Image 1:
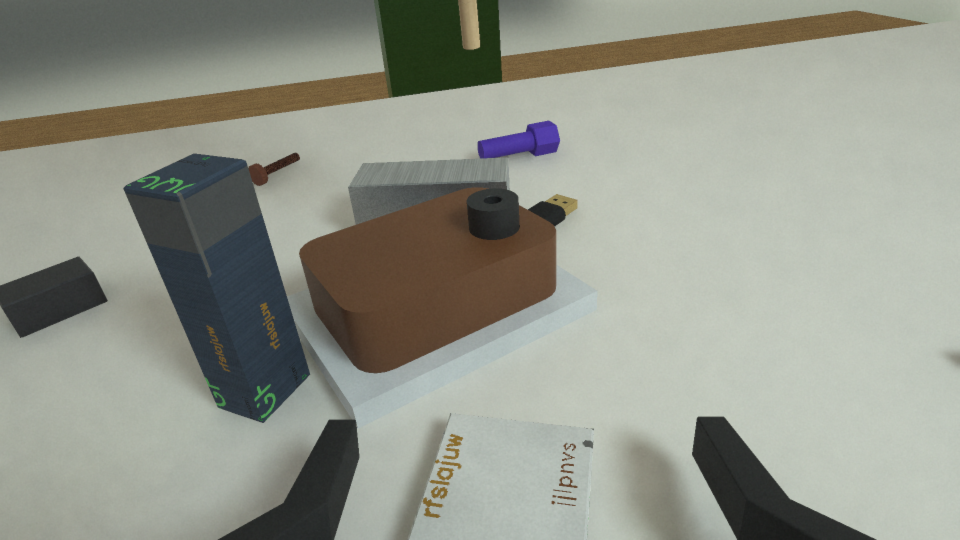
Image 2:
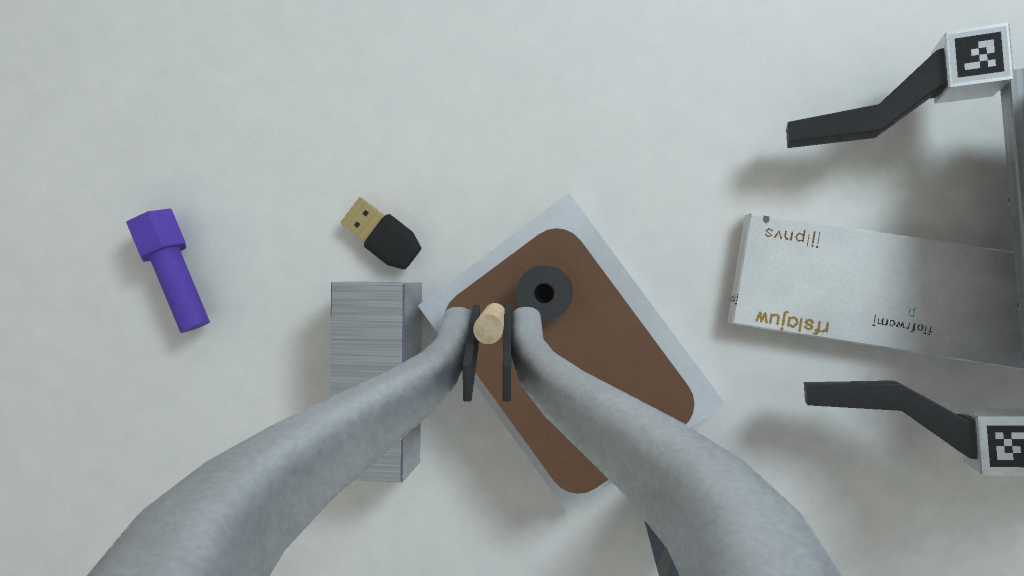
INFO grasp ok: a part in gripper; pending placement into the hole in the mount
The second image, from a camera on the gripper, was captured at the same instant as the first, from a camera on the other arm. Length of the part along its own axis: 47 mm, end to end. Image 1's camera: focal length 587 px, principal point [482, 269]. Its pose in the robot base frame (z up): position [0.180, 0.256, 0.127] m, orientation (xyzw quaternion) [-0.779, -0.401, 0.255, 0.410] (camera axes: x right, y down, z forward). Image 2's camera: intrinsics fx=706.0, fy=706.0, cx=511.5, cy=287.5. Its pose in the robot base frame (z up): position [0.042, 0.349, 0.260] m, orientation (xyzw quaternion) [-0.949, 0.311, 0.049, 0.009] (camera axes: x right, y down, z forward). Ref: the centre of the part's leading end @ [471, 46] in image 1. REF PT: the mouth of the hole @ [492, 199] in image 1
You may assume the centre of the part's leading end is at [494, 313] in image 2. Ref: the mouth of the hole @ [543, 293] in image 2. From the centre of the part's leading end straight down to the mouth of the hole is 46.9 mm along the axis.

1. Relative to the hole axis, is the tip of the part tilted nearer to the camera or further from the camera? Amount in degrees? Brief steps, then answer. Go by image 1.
If it were straight, the part would be seen about 79° from end-on
It's seen about 73° from end-on
Its back end leans 79 - 73 = 6° nearer to the camera, so its tip points further from the camera
Answer: 6 deg further
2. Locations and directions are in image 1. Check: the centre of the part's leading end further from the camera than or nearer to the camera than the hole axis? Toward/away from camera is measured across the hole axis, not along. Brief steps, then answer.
Tip at [471, 46], hole at [492, 199]
Gap along the axis ≈ 46.9 mm
Pushed straight in, it lands at [482, 187]
Its miss has a component of 12.3 px further from the camera
Scale that way ≈ 1.25 px/mm
Offset = 12.3 / 1.25 = 9.8 mm
Answer: Further
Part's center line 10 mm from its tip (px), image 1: [468, 12]
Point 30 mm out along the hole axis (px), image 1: [486, 110]
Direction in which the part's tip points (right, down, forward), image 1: [0.08, 0.79, 0.61]
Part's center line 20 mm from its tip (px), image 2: [492, 319]
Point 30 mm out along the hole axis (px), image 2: [538, 295]
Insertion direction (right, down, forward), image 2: [0.10, -0.01, 1.00]
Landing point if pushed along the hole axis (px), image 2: [513, 306]
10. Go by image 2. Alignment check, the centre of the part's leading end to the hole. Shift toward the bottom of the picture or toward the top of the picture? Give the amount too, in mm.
4.0 mm up
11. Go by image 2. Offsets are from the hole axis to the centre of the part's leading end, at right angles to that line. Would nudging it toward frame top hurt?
No
